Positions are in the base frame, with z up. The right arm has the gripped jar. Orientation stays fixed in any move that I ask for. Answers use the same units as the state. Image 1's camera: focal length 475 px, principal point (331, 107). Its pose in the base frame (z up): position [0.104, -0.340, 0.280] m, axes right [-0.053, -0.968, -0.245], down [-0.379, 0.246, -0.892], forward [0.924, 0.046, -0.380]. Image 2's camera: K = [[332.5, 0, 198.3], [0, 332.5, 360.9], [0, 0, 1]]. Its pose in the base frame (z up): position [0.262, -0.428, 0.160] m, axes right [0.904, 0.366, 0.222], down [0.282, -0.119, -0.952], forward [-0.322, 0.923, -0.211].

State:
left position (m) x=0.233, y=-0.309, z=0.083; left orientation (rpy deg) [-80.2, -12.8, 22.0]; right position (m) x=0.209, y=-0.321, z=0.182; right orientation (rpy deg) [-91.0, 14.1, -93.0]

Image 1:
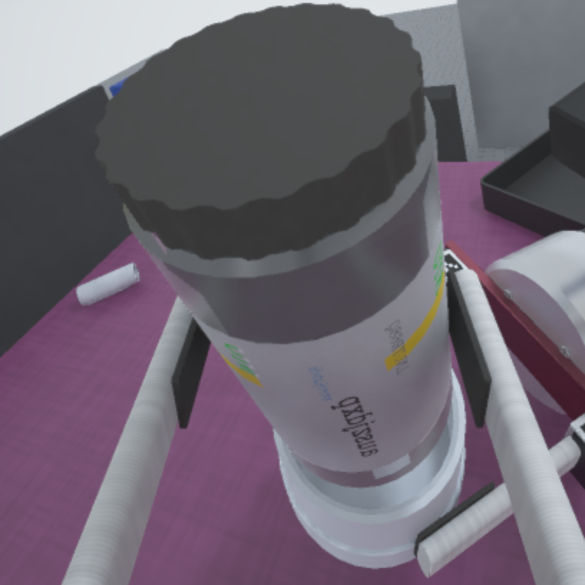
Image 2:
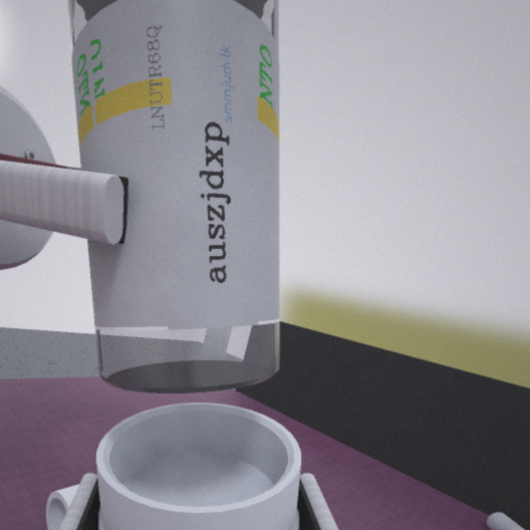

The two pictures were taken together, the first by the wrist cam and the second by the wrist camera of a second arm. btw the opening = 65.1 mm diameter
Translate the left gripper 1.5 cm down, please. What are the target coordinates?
x=0.233, y=-0.309, z=0.068
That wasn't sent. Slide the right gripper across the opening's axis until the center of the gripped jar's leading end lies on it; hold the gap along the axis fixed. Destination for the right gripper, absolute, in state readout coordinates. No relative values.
x=0.213, y=-0.323, z=0.182
